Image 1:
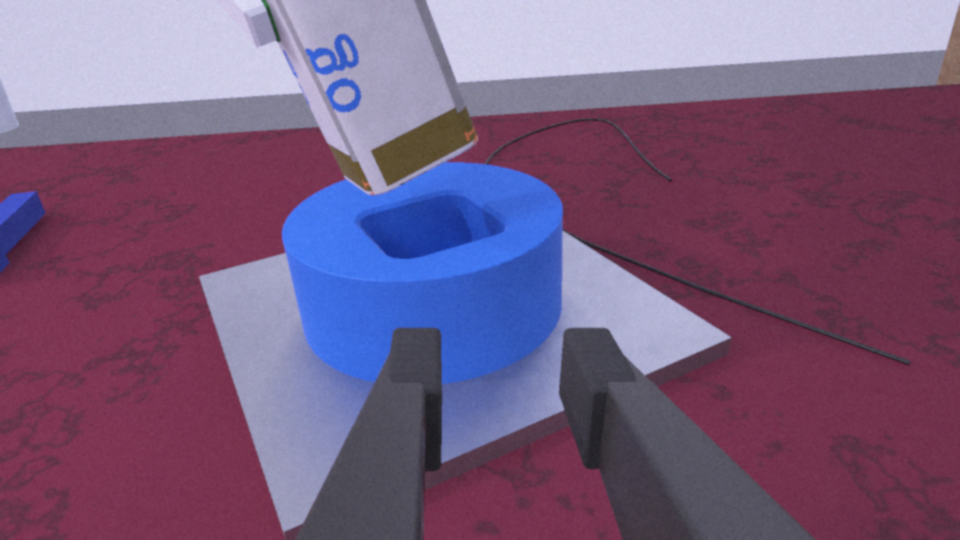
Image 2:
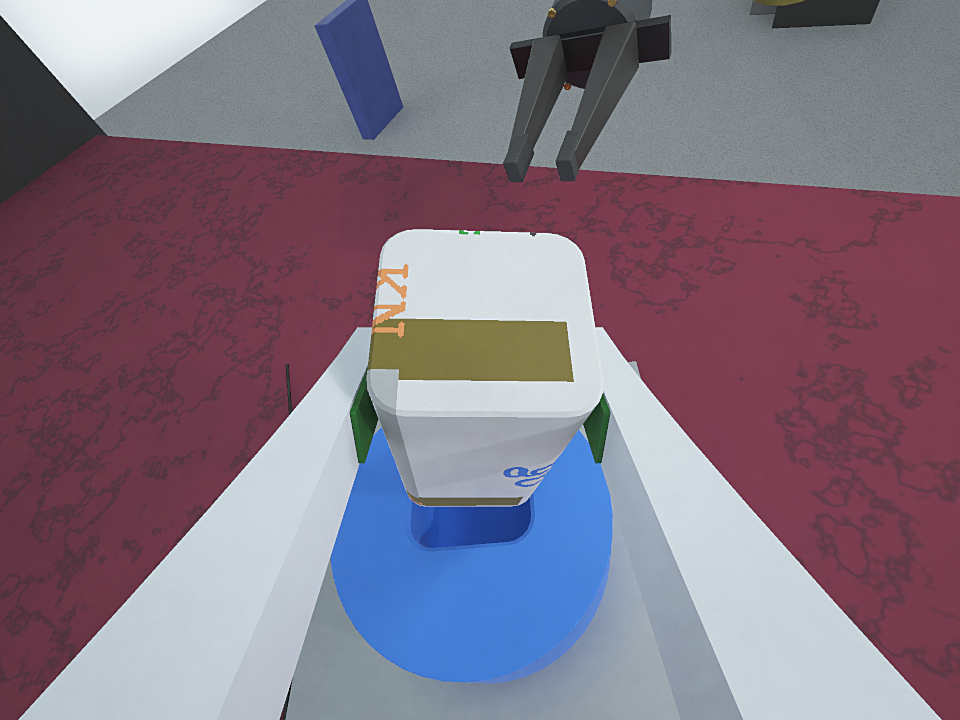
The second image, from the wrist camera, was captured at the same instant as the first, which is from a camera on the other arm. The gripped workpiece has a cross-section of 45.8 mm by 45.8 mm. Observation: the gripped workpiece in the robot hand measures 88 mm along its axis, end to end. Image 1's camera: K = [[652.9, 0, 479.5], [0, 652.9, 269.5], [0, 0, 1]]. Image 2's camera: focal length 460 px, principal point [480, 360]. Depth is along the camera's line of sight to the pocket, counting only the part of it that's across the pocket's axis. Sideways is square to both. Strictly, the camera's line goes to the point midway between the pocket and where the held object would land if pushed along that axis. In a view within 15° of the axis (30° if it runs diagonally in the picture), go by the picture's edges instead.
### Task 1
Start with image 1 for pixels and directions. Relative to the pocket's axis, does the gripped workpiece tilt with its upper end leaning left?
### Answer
yes
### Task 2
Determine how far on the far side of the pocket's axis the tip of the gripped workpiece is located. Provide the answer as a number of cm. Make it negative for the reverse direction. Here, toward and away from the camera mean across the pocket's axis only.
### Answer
-0.57
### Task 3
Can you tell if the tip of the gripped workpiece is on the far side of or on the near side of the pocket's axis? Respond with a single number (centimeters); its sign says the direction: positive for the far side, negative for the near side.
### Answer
-0.57
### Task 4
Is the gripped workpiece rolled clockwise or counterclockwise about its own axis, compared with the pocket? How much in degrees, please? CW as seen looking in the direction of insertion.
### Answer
1° clockwise
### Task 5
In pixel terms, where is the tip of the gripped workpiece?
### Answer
[409, 159]
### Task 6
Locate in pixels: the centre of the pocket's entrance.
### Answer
[430, 220]
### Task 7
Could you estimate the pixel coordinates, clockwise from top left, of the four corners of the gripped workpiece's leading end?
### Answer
[343, 175], [437, 127], [483, 141], [375, 198]
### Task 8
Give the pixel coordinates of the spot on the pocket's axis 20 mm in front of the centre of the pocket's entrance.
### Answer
[425, 174]
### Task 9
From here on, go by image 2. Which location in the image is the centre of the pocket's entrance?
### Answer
[468, 481]
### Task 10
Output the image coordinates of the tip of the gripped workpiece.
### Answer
[469, 443]
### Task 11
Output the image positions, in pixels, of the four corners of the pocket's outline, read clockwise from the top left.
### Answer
[414, 434], [522, 421], [532, 538], [407, 548]
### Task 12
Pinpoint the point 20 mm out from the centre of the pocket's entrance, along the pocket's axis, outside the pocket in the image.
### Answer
[456, 463]
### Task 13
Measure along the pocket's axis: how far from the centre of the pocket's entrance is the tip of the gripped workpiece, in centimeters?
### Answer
2.88 cm
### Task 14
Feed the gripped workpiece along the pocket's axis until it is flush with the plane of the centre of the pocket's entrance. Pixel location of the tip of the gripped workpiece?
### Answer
[484, 472]
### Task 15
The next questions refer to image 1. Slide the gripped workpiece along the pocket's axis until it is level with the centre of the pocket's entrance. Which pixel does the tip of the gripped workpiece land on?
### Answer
[417, 228]
